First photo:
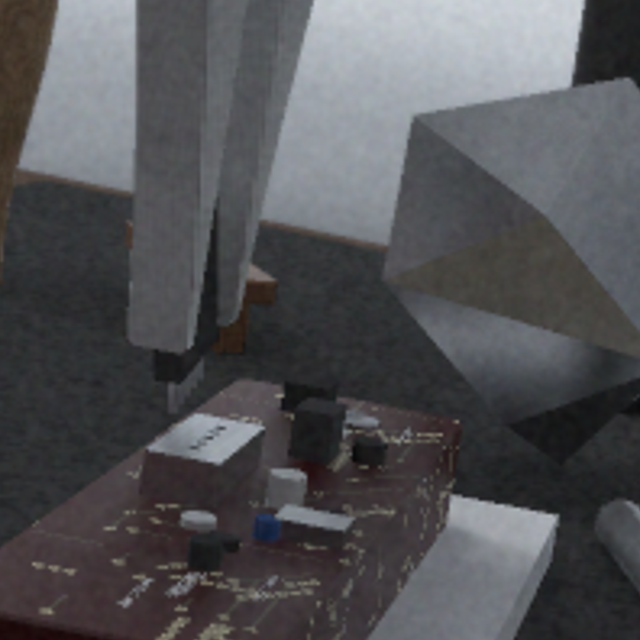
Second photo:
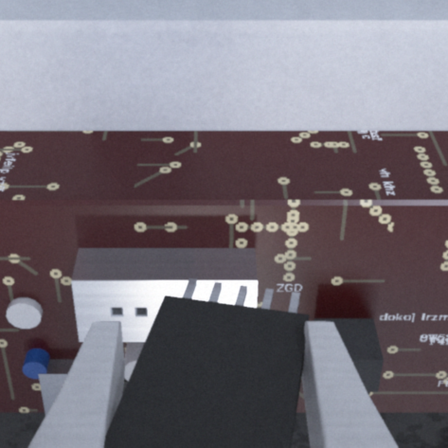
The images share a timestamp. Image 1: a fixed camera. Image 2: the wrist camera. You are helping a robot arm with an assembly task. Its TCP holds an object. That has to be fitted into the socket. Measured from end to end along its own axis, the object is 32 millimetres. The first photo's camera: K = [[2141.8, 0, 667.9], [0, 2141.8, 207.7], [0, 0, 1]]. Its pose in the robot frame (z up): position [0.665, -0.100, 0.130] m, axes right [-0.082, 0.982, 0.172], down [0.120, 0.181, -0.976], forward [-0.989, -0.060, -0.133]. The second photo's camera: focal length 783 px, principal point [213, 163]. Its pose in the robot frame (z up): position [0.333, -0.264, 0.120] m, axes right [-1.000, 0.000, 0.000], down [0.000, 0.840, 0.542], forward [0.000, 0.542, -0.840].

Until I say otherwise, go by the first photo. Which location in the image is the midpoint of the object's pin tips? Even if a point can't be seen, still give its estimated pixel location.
[186, 395]

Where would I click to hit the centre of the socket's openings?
[207, 437]

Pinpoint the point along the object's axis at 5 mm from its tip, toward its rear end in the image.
[186, 367]

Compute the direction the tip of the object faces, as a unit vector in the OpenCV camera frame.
[-0.07, 0.94, 0.33]

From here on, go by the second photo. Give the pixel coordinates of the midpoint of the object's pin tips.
[243, 288]

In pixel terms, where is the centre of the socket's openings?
[165, 312]

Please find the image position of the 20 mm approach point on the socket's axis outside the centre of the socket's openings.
[157, 427]

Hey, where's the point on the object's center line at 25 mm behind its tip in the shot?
[204, 428]

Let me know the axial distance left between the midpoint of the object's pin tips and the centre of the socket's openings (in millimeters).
3.2 mm

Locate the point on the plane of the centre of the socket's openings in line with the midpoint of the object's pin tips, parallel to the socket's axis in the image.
[243, 272]

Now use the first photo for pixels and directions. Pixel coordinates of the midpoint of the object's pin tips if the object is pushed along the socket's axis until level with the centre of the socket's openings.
[183, 414]

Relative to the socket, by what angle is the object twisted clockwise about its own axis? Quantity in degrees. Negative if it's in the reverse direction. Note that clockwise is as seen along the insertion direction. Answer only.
0

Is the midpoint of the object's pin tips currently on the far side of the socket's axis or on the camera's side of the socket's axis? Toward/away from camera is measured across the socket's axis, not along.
Far side

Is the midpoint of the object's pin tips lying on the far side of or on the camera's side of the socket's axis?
Far side

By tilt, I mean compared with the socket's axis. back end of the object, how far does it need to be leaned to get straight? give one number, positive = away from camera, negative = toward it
+10°

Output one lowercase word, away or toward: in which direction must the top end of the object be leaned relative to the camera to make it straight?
away

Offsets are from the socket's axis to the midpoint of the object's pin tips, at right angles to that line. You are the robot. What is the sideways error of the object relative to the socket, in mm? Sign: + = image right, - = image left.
-4.2 mm

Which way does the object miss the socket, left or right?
left

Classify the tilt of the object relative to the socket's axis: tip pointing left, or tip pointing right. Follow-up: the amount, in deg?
Right, 7 degrees

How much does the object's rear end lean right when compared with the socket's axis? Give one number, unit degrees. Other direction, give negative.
-7

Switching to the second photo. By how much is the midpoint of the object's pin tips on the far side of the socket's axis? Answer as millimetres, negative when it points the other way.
-7.5

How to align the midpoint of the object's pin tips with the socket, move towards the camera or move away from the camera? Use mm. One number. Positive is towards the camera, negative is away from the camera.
-7.5

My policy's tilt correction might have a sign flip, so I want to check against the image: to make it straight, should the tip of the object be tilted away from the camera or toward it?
The tip should be tilted toward the camera.

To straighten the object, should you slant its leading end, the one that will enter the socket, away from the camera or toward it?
toward

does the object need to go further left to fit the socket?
yes

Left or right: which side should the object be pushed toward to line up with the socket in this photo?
left
